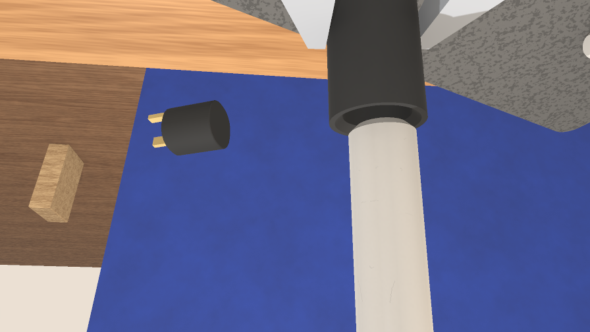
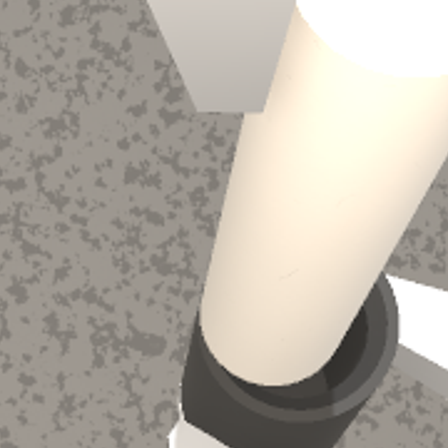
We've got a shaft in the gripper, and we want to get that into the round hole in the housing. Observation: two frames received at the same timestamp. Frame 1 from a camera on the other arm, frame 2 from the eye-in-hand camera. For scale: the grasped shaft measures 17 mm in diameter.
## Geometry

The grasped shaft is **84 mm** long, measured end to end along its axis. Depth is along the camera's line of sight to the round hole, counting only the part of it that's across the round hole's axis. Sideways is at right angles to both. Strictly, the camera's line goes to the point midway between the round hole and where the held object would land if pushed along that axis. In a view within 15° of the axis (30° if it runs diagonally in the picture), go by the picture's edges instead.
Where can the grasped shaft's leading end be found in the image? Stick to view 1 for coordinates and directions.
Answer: [381, 126]

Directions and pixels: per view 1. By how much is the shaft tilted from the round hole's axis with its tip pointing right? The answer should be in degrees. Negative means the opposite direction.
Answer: 0

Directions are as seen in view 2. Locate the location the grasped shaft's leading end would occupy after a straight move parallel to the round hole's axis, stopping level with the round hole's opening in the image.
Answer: [270, 320]

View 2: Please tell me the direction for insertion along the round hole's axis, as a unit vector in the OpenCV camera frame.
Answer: [0.00, 0.13, 0.99]

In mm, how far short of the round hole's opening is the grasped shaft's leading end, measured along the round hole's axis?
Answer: 0 mm

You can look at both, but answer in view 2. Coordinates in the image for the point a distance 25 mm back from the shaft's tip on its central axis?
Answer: [298, 248]

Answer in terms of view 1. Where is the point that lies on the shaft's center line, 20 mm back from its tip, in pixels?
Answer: [386, 203]

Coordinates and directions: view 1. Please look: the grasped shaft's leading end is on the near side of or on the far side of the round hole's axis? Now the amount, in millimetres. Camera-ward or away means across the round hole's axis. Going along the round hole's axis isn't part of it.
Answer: 3 mm to the far side

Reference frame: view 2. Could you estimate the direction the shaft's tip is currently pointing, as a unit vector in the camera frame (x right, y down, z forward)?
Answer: [0.00, 0.13, 0.99]

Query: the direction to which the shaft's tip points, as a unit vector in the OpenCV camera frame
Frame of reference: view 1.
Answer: [-0.01, -0.97, 0.25]

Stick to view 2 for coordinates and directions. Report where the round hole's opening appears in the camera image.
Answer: [298, 323]

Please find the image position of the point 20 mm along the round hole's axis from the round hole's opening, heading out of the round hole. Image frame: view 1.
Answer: [382, 201]

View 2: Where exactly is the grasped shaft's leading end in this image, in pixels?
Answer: [270, 320]

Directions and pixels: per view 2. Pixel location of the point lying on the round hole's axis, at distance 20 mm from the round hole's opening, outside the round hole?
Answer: [323, 267]

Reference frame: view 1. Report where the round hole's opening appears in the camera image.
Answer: [377, 122]

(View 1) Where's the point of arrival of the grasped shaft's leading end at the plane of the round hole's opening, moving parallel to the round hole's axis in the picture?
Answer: [381, 126]
